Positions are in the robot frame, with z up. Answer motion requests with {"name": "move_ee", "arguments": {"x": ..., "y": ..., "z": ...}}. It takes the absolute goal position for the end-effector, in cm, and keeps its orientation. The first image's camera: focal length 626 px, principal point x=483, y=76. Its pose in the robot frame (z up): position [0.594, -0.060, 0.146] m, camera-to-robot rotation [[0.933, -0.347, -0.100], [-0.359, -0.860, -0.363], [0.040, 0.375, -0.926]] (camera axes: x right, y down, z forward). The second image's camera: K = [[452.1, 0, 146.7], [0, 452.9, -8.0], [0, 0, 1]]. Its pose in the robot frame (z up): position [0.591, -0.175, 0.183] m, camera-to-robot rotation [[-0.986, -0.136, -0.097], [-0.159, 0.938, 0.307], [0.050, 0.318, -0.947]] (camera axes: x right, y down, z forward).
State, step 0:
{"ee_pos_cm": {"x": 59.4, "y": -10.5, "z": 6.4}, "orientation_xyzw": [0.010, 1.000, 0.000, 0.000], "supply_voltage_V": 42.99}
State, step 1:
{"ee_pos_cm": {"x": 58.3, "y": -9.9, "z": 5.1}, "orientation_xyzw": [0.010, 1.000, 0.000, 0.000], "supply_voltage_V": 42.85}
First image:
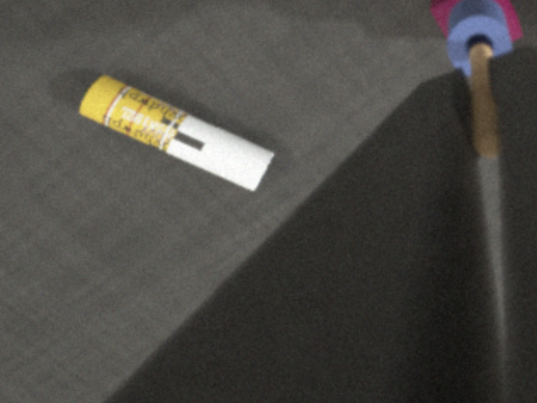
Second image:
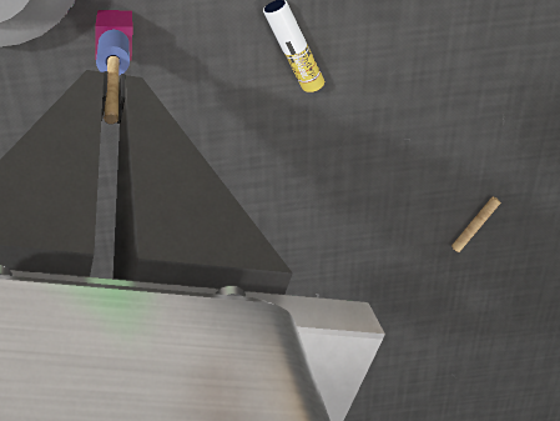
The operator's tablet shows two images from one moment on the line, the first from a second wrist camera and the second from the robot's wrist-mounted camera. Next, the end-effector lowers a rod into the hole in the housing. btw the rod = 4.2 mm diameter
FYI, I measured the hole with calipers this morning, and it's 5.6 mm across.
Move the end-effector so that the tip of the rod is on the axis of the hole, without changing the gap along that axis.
{"name": "move_ee", "arguments": {"x": 58.3, "y": -9.8, "z": 5.1}}

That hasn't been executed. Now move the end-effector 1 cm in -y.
{"name": "move_ee", "arguments": {"x": 58.3, "y": -10.9, "z": 5.1}}

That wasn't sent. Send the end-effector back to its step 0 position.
{"name": "move_ee", "arguments": {"x": 59.4, "y": -10.5, "z": 6.4}}
